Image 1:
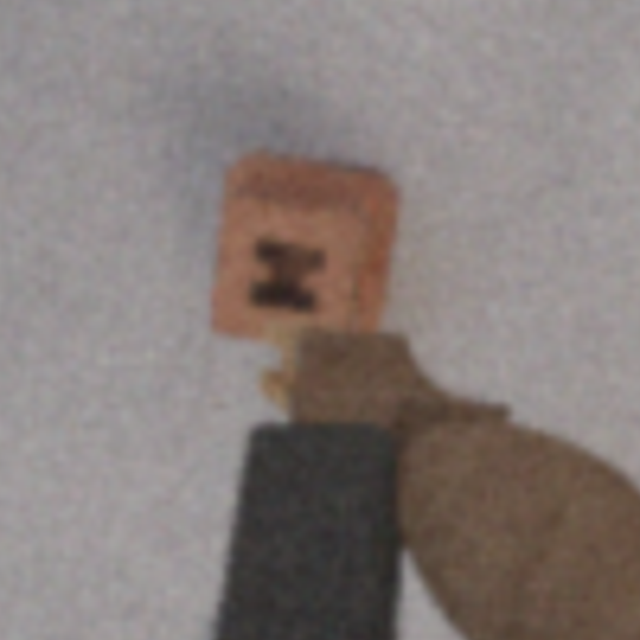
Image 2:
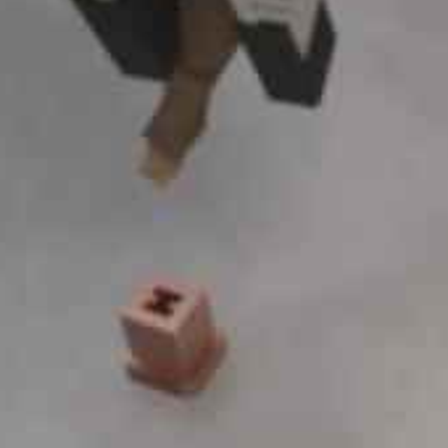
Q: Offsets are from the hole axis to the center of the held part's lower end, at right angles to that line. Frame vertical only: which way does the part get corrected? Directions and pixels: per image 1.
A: Toward the bottom

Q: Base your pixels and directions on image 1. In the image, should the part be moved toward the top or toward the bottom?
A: Bottom

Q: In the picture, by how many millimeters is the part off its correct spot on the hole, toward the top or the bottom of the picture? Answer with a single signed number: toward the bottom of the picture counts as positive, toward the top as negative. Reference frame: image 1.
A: -1.0 mm

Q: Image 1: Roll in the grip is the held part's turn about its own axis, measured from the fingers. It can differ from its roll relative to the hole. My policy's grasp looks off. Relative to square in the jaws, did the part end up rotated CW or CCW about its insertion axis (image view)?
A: CW

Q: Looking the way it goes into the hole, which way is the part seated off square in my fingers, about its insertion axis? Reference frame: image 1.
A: Clockwise

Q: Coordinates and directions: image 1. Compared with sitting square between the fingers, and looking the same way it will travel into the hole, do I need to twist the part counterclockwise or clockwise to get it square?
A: counterclockwise

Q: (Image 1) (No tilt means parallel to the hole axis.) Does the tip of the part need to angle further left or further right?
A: Further right

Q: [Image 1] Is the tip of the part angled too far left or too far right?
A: Too far left

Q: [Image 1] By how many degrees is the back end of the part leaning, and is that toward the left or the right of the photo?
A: 24°, toward the right.

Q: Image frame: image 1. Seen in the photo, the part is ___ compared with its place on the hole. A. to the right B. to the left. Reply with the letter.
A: A
